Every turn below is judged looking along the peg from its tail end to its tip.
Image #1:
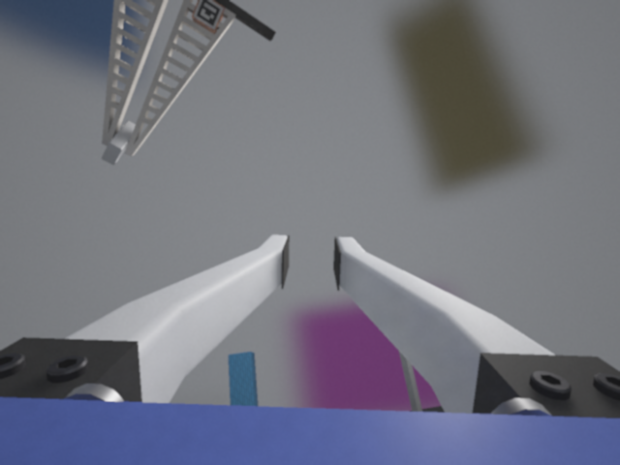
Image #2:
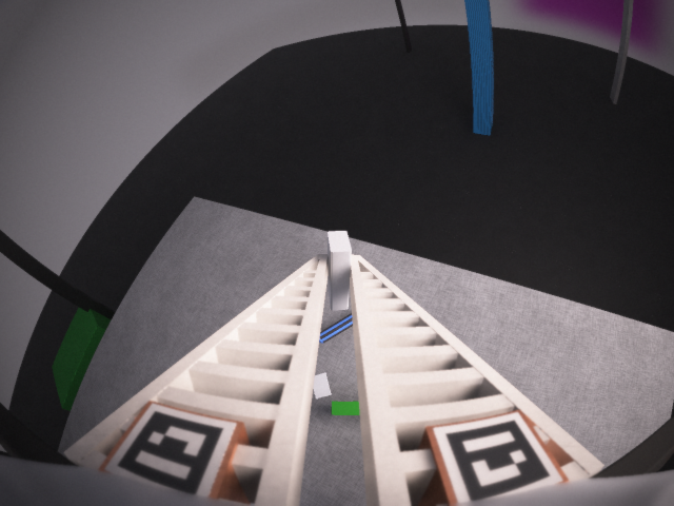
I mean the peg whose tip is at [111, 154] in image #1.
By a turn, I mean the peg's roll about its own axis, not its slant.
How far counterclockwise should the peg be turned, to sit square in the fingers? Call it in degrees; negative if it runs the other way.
-8
